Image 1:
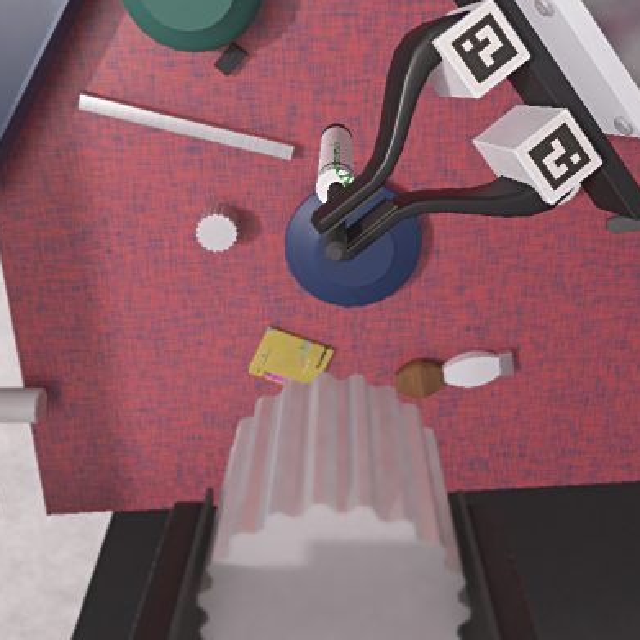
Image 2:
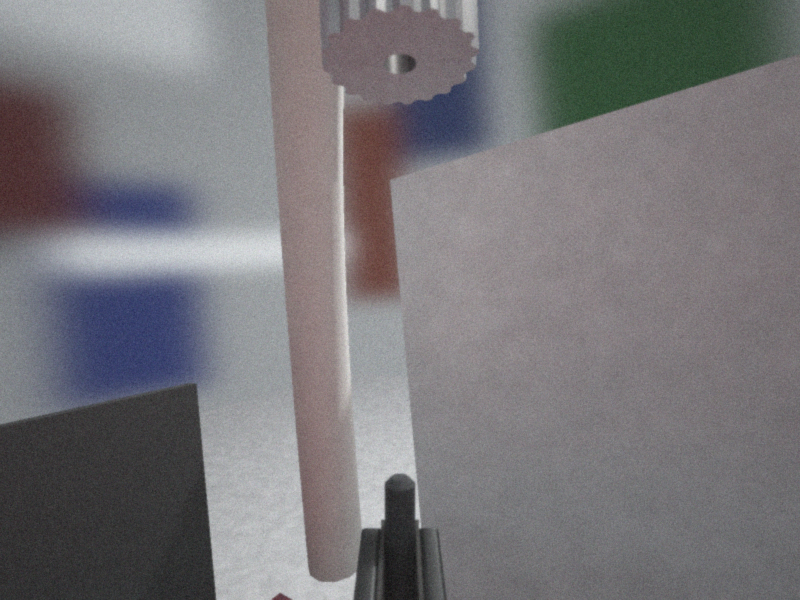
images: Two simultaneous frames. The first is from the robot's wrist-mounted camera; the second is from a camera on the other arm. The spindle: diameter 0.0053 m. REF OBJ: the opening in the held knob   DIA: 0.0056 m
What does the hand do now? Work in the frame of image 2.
Tilt the held knob's rear end 2 degrees right, pivoting on its leading end. Then slide it straight on.
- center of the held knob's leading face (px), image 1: (334, 463)
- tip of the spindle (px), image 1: (335, 254)
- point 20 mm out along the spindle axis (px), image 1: (335, 291)
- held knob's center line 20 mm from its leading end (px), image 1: (333, 611)
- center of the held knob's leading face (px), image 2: (400, 64)
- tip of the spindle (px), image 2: (399, 476)
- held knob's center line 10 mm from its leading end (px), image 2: (397, 7)
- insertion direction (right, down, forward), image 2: [0.00, 1.00, 0.00]
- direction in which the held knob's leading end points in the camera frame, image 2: [0.04, 1.00, -0.03]
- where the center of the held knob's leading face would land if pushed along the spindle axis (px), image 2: (400, 476)
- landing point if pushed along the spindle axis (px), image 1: (335, 254)
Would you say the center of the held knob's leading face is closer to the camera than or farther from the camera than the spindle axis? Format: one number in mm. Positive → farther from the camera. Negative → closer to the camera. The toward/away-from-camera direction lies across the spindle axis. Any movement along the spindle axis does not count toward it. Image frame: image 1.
0.0
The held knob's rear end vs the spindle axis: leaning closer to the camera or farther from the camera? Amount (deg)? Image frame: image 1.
farther, 3 degrees
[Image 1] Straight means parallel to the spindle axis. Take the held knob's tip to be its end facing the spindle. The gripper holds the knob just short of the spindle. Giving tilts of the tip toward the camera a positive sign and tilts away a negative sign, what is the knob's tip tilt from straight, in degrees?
+3°
